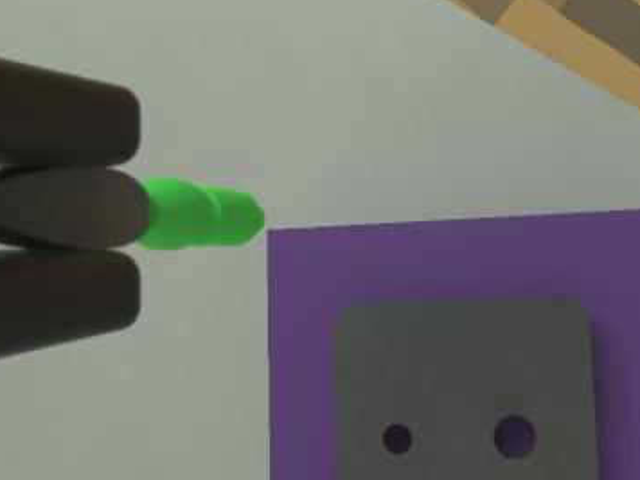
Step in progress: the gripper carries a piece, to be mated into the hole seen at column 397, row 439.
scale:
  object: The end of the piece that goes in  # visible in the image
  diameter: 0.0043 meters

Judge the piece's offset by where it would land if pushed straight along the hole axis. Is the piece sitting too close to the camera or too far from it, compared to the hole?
Too far
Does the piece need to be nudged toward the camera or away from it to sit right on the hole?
Toward it
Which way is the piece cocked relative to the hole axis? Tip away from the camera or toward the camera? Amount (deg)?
0.6° away
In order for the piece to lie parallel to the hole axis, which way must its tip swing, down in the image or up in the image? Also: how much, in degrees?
3.4° down
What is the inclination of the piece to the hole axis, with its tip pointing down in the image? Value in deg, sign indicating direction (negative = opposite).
-3.4
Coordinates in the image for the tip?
[250, 219]
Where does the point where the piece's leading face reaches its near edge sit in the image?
[265, 215]
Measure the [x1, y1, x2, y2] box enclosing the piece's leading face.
[235, 203, 265, 234]
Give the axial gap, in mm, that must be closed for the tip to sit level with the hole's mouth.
26.7 mm
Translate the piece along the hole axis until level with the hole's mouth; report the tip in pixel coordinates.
[321, 231]
